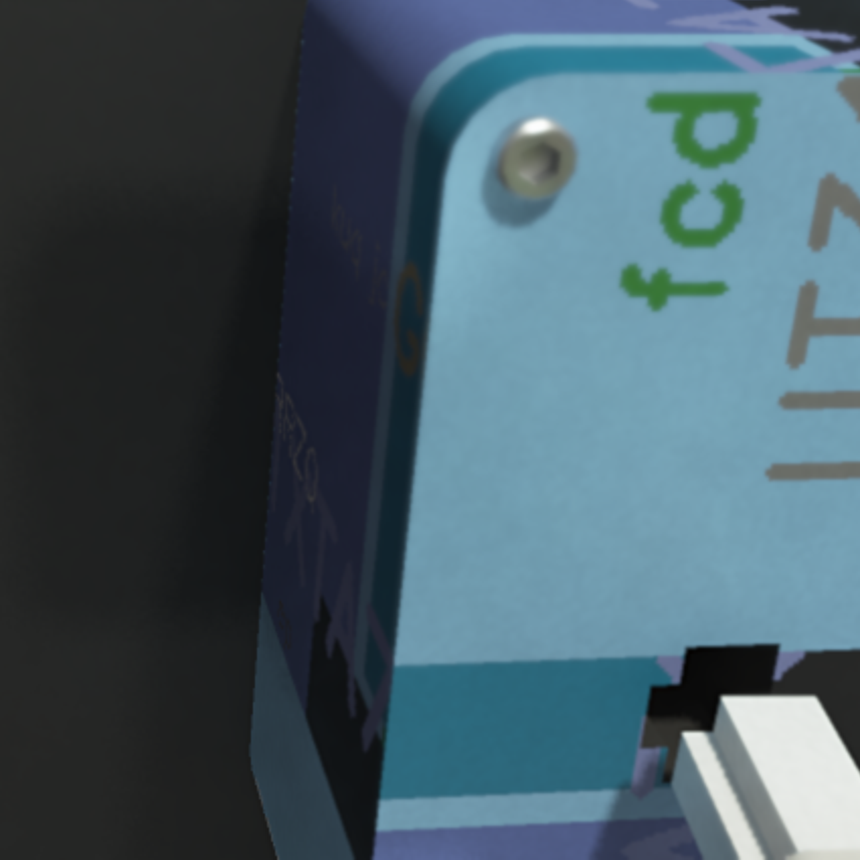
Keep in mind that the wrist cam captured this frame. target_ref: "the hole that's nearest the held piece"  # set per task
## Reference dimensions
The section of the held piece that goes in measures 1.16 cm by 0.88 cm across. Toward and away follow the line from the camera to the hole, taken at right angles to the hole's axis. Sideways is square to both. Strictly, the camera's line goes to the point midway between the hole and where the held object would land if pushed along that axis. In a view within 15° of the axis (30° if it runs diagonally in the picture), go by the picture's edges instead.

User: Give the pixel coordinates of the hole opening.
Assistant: [720, 714]
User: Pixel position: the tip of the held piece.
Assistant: [752, 756]
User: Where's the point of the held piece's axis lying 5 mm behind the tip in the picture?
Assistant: [780, 812]
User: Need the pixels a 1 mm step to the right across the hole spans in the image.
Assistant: 13.5
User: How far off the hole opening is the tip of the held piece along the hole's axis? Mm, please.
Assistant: 5.0 mm
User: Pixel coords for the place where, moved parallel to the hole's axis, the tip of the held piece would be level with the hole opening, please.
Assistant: [719, 710]
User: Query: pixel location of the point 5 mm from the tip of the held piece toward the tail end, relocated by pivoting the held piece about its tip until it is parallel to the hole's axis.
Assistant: [787, 806]
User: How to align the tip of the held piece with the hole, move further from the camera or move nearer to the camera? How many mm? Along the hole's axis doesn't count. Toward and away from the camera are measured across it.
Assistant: 0.3 mm further
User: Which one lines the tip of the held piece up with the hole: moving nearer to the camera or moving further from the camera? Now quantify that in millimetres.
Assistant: 0.3 mm further
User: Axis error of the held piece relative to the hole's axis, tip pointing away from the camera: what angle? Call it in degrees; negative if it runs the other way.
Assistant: -2
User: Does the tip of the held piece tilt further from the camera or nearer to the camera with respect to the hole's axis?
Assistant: Nearer
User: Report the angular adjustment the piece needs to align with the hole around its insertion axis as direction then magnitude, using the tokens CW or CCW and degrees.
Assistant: CW 2
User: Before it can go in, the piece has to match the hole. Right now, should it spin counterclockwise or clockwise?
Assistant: clockwise
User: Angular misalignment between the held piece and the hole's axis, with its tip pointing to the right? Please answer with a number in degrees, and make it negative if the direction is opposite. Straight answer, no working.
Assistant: 7
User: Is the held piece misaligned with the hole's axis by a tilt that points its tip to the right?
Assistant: Yes
